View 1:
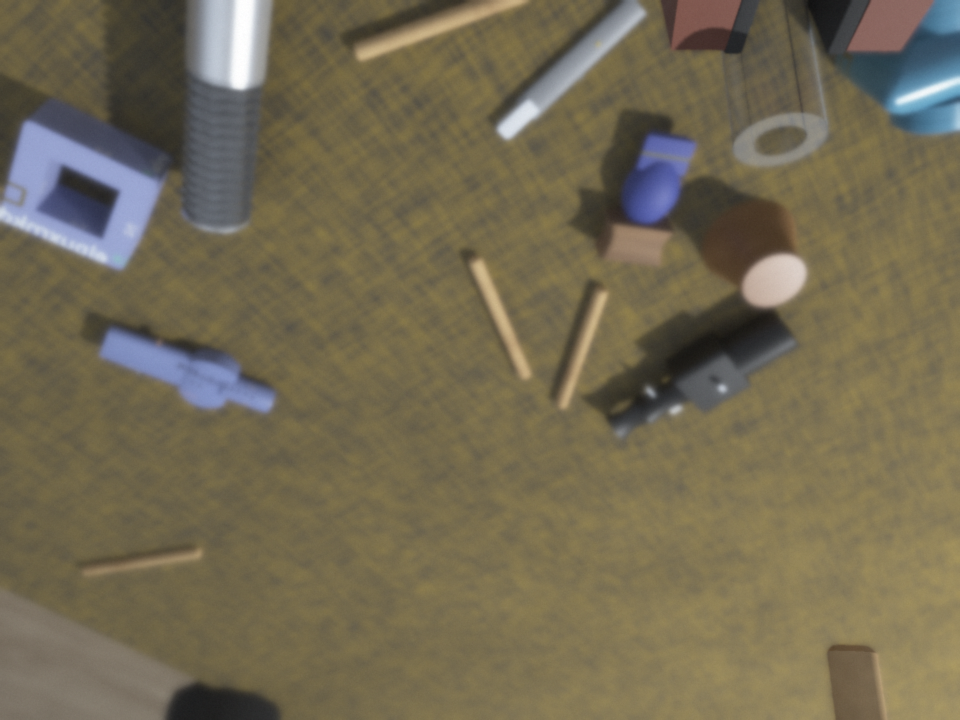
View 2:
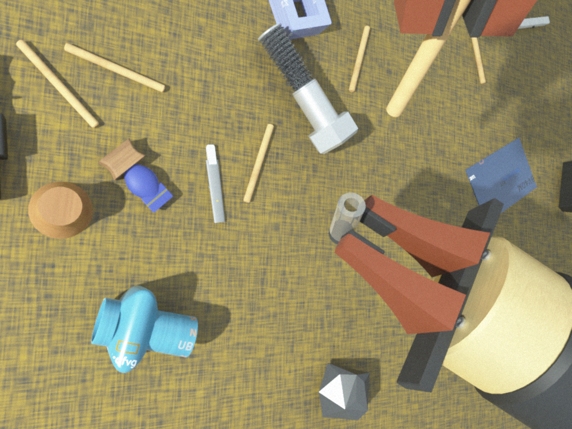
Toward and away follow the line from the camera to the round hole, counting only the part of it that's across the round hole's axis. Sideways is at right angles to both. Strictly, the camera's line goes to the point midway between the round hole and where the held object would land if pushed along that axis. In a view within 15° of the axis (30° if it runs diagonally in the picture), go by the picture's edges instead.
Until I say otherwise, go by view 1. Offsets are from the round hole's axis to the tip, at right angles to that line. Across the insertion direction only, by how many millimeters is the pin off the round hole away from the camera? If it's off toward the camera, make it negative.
-1.7 mm

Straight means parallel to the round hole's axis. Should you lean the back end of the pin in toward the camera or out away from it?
away

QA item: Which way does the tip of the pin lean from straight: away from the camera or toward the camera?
The tip leans 6° away from the camera.

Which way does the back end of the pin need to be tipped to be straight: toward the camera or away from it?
The back end needs to be tipped away from the camera.
